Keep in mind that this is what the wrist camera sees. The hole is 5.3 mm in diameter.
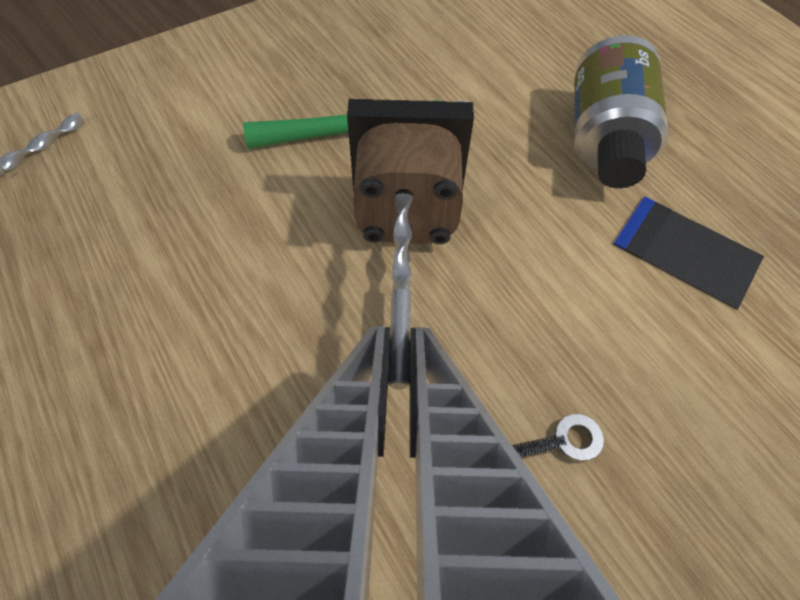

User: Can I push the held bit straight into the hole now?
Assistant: Yes. It's lined up and straight, so push it straight in.
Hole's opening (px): (404, 195)
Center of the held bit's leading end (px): (403, 196)
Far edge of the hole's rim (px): (403, 201)
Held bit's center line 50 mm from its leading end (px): (399, 358)
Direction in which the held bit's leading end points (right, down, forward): [0.03, -0.87, 0.50]
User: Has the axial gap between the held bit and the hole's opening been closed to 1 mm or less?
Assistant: Yes
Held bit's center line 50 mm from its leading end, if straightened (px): (399, 358)
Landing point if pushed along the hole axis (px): (404, 194)
